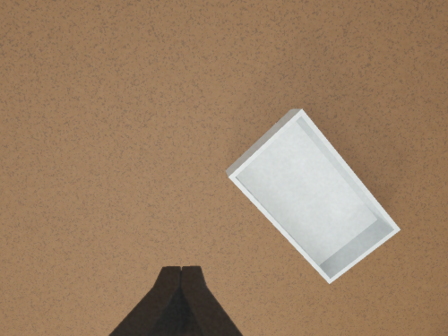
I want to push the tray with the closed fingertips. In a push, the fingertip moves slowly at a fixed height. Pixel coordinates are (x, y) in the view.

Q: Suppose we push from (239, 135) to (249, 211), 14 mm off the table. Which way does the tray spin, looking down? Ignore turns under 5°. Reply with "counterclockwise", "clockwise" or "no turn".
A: counterclockwise
